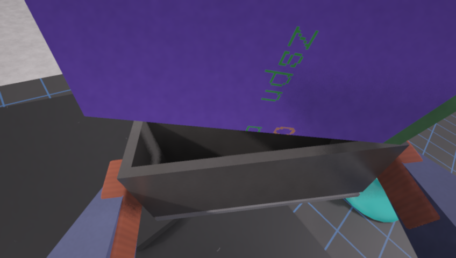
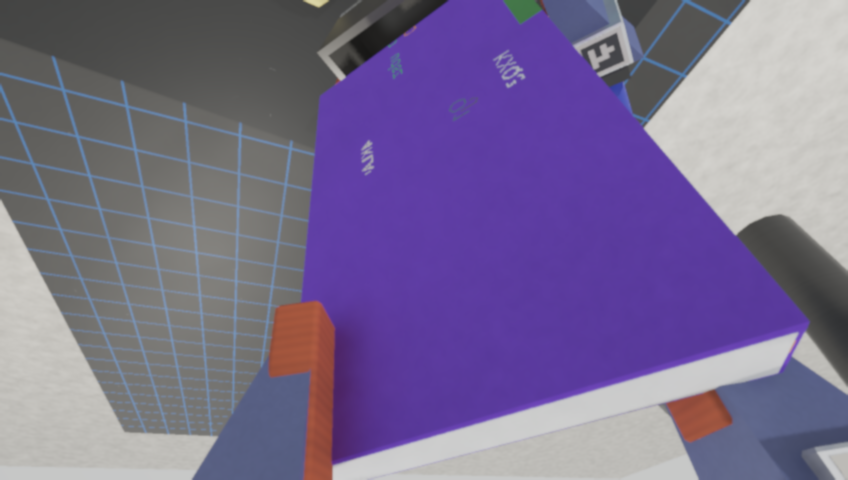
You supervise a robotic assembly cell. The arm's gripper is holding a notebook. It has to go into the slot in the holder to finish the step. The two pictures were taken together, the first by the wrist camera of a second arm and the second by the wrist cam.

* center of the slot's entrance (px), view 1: [256, 126]
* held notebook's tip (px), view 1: [261, 102]
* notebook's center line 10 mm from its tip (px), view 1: [278, 69]
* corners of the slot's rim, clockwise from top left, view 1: [144, 116], [355, 93], [391, 137], [131, 167]
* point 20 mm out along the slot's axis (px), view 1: [260, 67]
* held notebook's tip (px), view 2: [416, 58]
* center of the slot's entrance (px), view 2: [416, 29]
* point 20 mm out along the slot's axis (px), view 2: [406, 58]
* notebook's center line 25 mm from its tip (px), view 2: [426, 97]
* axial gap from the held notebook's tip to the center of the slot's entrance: 12.9 mm
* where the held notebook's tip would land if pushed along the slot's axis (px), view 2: [422, 40]
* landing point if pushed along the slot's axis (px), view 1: [258, 136]
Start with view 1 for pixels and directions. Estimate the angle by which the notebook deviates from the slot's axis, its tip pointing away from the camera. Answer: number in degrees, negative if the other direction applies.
+2.3
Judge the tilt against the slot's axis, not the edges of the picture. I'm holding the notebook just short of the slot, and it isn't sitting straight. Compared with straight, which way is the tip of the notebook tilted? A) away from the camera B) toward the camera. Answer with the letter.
A
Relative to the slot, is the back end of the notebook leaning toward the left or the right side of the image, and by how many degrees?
Toward the right side, 16.4 degrees
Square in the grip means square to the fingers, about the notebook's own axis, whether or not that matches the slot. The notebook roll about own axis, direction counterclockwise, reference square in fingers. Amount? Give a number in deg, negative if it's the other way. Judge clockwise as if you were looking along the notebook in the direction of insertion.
+28.5
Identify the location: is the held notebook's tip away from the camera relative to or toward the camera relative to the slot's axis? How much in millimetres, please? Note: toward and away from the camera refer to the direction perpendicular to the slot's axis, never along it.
4.1 mm toward
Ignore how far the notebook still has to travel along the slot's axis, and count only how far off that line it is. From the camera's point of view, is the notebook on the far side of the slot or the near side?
The near side
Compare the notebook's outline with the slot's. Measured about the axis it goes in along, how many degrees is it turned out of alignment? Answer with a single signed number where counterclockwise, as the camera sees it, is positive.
-2.1 degrees
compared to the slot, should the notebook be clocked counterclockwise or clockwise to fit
counterclockwise
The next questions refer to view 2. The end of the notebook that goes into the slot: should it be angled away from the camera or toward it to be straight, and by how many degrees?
Toward the camera, 8.9°
